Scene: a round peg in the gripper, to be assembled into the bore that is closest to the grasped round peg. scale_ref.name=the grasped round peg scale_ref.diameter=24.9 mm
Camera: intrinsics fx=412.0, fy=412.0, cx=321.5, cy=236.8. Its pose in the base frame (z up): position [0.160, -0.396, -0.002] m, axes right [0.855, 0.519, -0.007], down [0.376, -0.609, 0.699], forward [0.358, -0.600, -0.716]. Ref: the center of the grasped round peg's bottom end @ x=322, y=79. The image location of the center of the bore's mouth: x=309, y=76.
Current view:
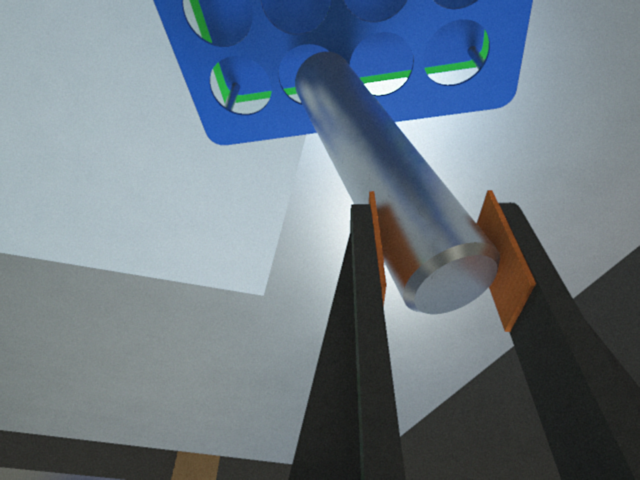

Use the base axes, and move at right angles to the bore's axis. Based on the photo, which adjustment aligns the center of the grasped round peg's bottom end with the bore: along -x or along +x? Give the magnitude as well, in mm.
4.6 mm -x

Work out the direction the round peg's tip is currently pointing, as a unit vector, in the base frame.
[-0.24, -0.14, -0.96]

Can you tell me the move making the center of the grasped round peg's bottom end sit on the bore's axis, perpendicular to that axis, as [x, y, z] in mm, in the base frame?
[-4.6, -2.9, 0.0]

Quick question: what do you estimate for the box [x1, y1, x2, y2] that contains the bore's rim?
[278, 44, 340, 106]

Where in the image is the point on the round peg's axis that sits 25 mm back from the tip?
x=339, y=106

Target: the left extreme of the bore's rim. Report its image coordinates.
x=278, y=75

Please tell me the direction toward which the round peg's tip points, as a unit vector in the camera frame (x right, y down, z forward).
[-0.27, -0.68, 0.69]

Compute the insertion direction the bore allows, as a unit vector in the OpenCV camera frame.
[0.01, -0.70, 0.72]

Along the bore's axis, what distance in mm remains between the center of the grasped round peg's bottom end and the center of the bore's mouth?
3.0 mm

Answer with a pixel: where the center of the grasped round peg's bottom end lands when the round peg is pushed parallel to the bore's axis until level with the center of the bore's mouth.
x=322, y=76

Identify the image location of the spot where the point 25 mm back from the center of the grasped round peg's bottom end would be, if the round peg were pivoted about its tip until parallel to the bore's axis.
x=321, y=107
